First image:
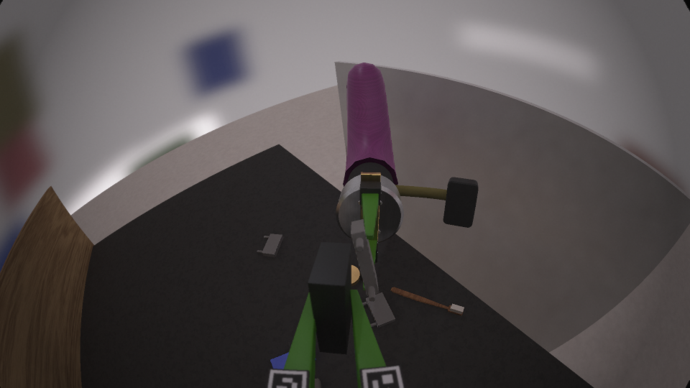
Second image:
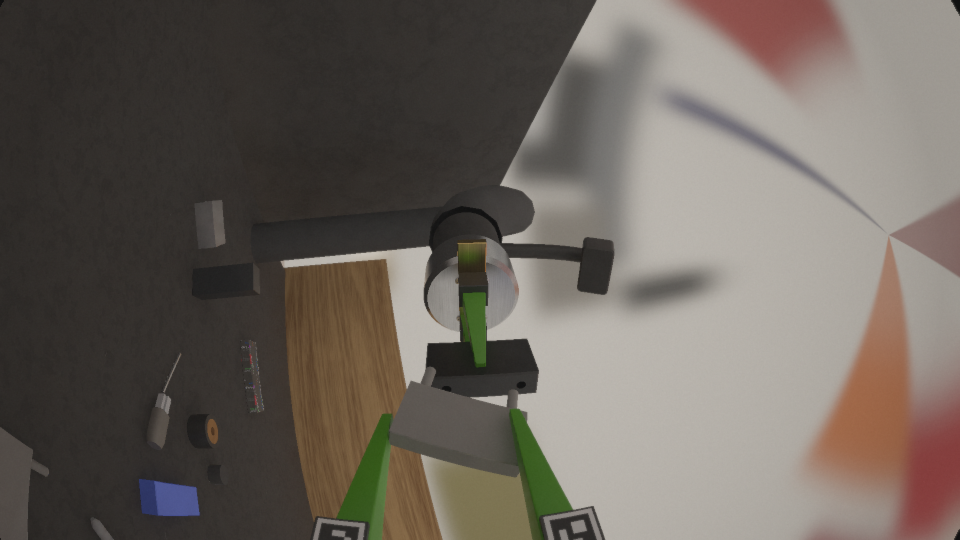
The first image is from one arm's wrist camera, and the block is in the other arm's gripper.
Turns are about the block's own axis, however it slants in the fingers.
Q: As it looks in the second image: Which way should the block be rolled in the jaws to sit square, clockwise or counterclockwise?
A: counterclockwise

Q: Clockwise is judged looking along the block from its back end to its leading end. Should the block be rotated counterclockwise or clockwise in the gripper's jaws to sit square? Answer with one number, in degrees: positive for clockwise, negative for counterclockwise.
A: -13.3
